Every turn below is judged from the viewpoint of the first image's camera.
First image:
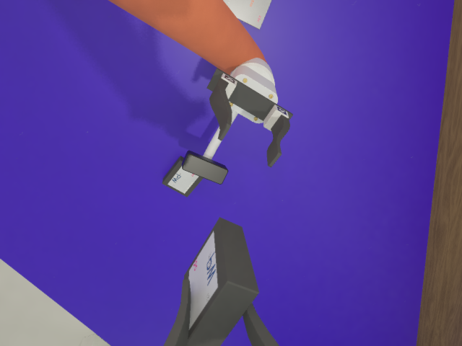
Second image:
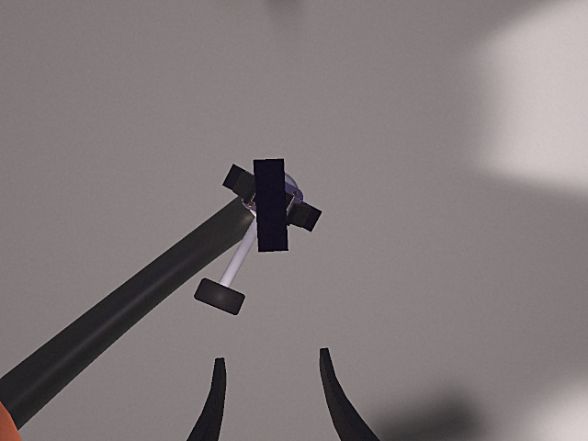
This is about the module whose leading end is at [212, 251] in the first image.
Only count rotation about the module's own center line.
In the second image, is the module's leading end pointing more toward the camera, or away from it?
Toward
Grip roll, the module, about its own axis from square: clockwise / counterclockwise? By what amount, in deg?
31° clockwise
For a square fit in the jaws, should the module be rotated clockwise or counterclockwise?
Counterclockwise
